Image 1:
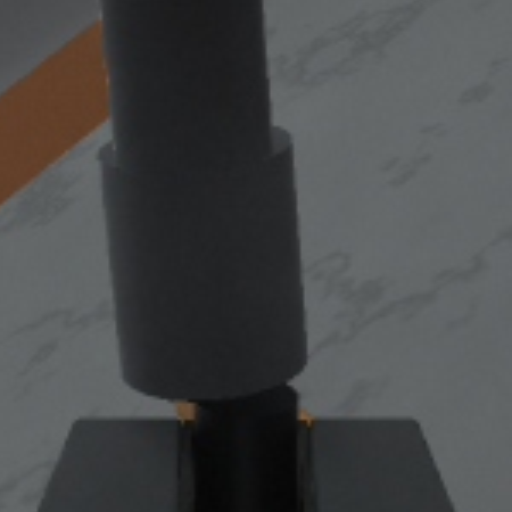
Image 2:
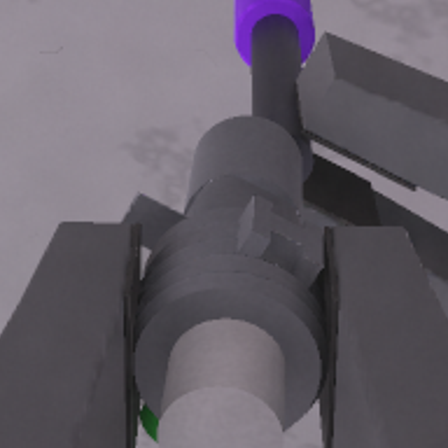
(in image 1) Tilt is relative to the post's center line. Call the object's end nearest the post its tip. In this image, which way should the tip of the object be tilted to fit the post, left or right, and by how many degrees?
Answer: Left, 4.5 degrees

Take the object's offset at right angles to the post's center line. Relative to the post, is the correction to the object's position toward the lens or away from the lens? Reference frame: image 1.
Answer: Toward the lens

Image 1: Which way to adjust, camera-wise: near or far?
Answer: Near.

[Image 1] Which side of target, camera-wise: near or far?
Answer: Far.

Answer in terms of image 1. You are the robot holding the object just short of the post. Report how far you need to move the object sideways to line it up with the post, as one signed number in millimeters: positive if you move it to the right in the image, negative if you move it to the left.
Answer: +2 mm

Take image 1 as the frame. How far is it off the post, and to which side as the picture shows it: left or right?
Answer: 2 mm to the left

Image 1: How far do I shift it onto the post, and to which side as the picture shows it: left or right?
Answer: 2 mm to the right
